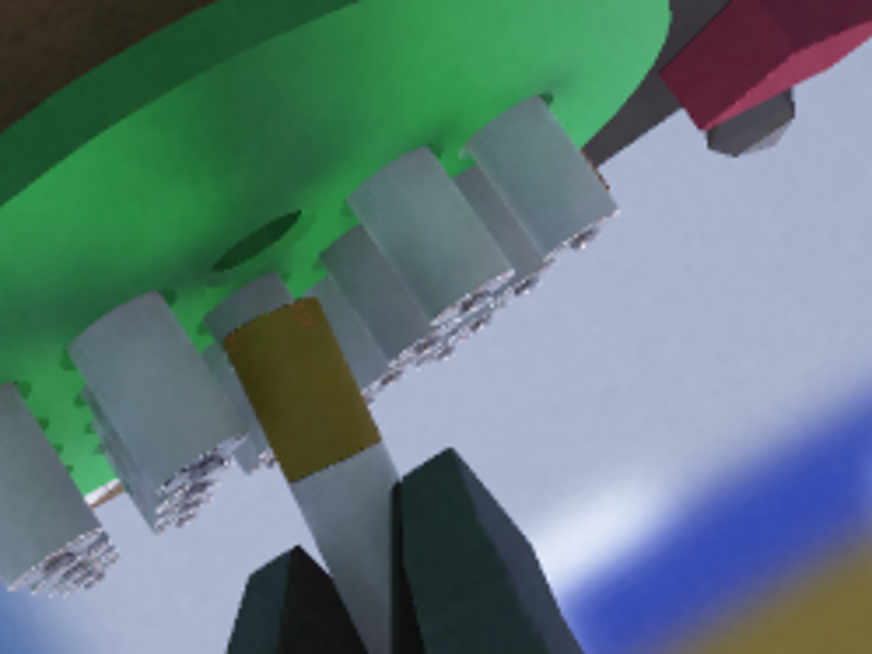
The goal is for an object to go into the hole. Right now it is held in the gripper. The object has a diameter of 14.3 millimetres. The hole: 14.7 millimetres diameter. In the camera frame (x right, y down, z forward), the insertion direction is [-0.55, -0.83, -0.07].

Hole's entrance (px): (261, 249)
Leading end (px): (269, 318)
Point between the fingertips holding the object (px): (388, 563)
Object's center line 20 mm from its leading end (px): (330, 451)
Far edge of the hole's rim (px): (267, 260)
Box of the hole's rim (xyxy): [214, 216, 307, 280]
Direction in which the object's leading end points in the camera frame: [-0.42, -0.90, -0.12]
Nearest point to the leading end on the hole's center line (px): (294, 298)
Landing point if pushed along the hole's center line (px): (236, 269)
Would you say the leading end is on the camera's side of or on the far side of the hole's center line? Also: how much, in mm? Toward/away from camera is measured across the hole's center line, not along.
1.9 mm to the far side
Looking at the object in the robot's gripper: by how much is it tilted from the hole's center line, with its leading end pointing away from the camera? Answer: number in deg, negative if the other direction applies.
-3
